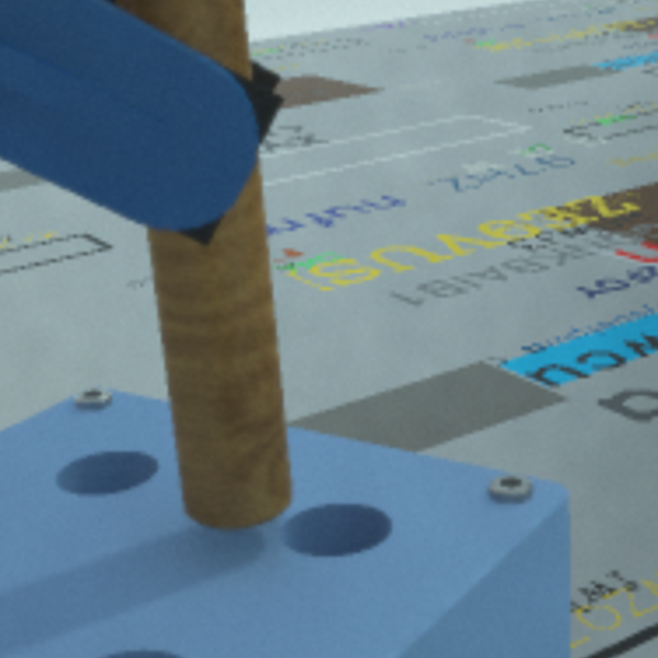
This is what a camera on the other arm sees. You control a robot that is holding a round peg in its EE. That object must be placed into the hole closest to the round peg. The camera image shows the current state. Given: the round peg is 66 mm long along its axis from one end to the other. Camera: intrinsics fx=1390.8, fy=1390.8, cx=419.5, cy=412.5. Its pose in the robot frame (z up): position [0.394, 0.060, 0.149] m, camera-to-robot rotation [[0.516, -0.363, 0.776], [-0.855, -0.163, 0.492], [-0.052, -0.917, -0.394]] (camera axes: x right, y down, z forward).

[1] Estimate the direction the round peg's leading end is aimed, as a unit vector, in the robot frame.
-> [0.00, 0.00, -1.00]
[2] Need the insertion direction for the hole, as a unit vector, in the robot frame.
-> [0.00, 0.00, -1.00]
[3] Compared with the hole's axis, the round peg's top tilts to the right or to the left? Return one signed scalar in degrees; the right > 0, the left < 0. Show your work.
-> Leading end at (239, 507)
30 mm back along its center line: (207, 232)
If it were straight, that would be at (207, 232)
The difference has a component of 0.0 px to the left
At about 10.38 px/mm, that's 0.0 / 10.38 = 0.0 mm
Its top leans asin(0.0 / 30) = 0° that way
=> 0
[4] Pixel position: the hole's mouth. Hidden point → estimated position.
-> (336, 529)
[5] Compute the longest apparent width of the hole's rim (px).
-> 113 px
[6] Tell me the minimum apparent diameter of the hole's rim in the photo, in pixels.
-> 53 px
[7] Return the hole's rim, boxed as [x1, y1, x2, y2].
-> [279, 503, 392, 556]
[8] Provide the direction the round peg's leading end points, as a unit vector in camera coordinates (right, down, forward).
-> [0.05, 0.92, 0.39]
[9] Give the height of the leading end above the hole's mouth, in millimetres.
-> 3.6 mm
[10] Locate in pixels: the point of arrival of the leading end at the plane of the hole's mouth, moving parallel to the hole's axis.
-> (242, 537)
